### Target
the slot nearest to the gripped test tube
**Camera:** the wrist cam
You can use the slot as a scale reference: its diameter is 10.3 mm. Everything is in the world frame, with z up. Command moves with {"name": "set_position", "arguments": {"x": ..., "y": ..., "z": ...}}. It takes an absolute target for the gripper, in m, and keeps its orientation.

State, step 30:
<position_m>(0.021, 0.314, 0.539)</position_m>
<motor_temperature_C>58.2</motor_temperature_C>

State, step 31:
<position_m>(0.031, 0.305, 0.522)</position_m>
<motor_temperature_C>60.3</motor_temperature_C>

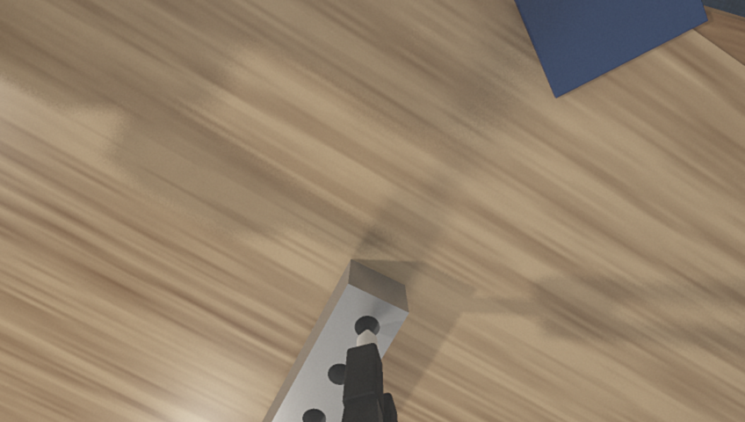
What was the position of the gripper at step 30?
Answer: (0.021, 0.314, 0.539)

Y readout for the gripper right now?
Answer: 0.305

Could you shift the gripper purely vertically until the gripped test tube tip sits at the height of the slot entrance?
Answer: {"name": "set_position", "arguments": {"x": 0.031, "y": 0.305, "z": 0.519}}

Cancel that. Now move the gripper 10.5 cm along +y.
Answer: {"name": "set_position", "arguments": {"x": 0.031, "y": 0.410, "z": 0.522}}
